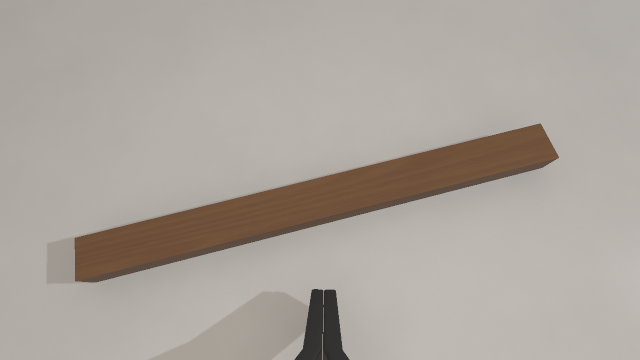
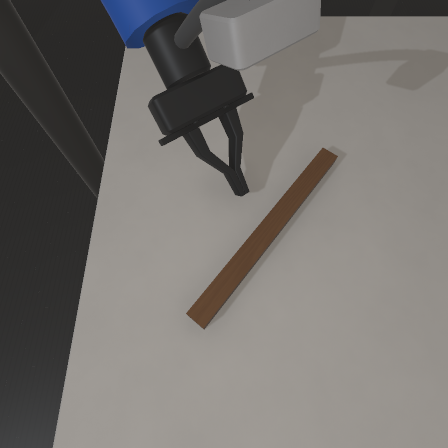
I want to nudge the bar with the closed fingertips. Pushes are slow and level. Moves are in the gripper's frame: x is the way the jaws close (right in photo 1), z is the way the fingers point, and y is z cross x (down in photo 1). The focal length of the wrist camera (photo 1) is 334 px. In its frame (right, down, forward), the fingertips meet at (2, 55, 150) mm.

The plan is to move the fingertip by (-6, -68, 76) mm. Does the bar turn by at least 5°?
Yes

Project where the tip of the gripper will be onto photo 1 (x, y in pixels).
(316, 105)
